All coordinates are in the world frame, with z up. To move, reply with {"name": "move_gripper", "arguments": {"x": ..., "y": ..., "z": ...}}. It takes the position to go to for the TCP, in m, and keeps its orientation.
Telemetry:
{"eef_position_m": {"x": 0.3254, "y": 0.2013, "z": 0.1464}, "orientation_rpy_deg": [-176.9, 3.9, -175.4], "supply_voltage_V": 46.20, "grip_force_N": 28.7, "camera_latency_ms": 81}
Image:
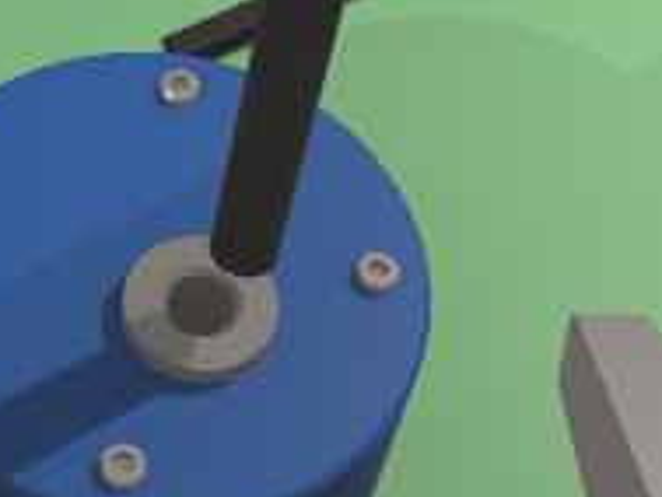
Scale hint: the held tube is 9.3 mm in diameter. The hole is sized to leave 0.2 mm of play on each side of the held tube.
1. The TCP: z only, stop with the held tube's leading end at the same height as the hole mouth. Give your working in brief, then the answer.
Now at {"x": 0.3254, "y": 0.2013, "z": 0.1464}
Move by {"x": 0.0000, "y": 0.0000, "z": -0.0119}
x: 0.3254 + 0.0000 = 0.3254
y: 0.2013 + 0.0000 = 0.2013
z: 0.1464 - 0.0119 = 0.1345
=> {"name": "move_gripper", "arguments": {"x": 0.3254, "y": 0.2013, "z": 0.1345}}
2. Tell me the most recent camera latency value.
81 ms
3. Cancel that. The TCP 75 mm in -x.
{"name": "move_gripper", "arguments": {"x": 0.2504, "y": 0.2013, "z": 0.1464}}
